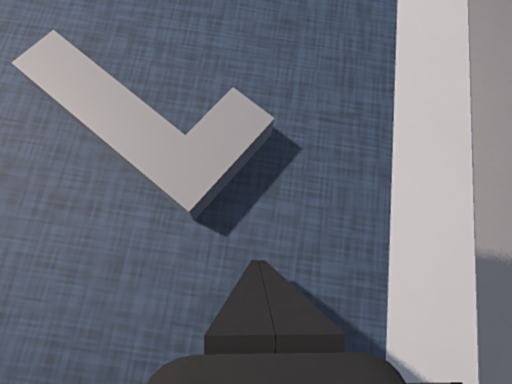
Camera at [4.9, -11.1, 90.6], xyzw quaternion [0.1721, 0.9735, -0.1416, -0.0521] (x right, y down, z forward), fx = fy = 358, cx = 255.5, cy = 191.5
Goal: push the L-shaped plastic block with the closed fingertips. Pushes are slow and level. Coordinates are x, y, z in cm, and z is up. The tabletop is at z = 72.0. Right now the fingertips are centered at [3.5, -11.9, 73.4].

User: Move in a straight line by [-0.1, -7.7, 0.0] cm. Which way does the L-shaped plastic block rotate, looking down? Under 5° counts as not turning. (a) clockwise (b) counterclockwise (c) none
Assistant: b

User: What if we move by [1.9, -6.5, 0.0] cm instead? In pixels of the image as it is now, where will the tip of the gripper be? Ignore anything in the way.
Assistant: [178, 164]

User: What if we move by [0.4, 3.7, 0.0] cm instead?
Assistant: [278, 357]
